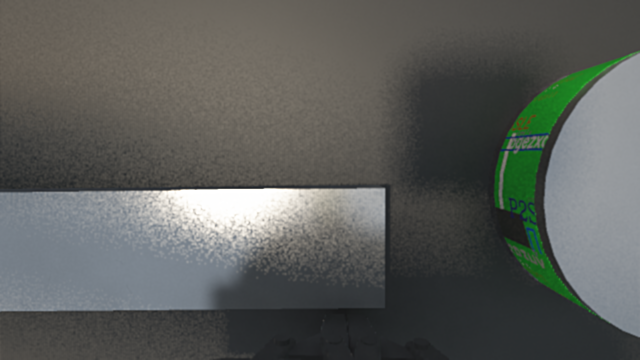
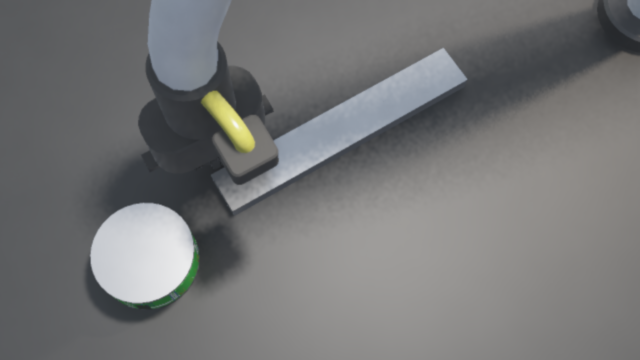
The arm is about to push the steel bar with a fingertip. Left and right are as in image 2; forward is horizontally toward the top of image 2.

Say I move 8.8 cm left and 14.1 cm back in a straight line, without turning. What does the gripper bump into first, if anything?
The steel bar
